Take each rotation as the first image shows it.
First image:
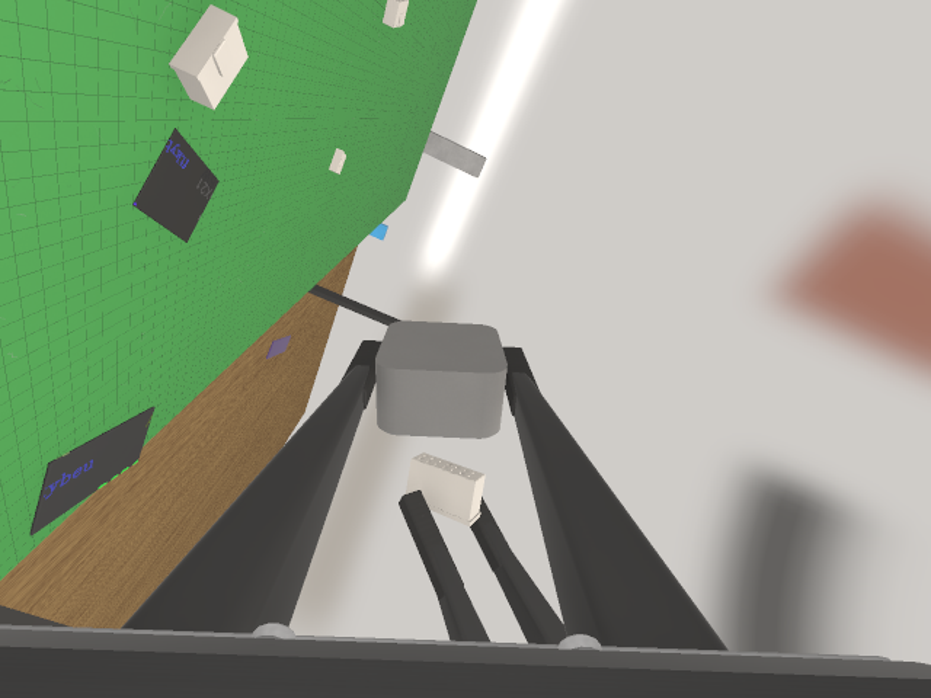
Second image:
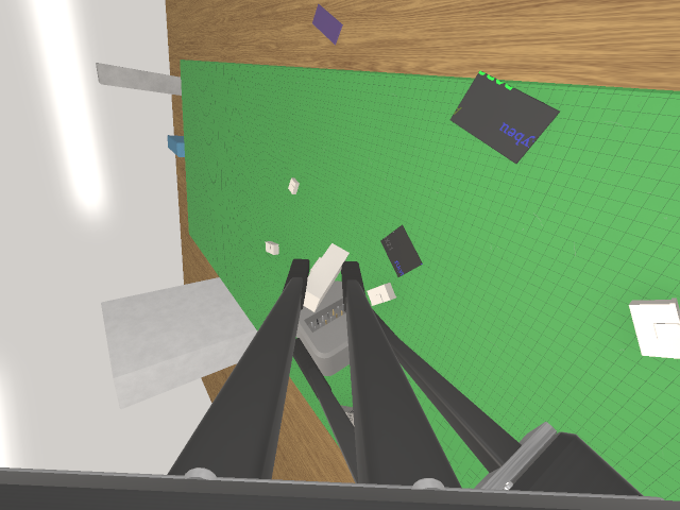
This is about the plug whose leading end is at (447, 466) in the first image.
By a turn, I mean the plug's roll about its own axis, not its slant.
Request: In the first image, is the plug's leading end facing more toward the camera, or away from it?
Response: Toward
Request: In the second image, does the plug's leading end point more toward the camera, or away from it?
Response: Away
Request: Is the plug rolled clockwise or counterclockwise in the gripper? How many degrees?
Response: 26.6 degrees counterclockwise
